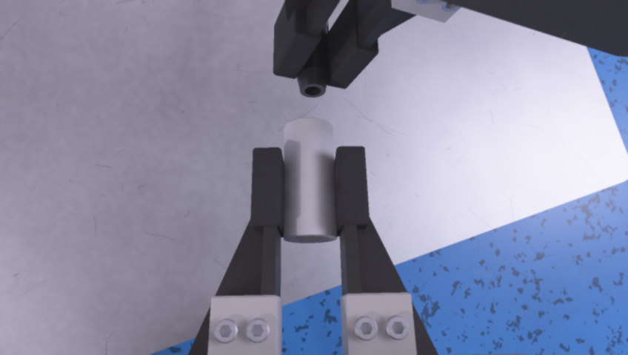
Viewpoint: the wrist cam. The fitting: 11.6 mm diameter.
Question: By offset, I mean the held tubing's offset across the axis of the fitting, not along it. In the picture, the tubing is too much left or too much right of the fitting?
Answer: Too much left
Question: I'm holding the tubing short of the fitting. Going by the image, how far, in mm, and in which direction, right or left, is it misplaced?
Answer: 2 mm, left
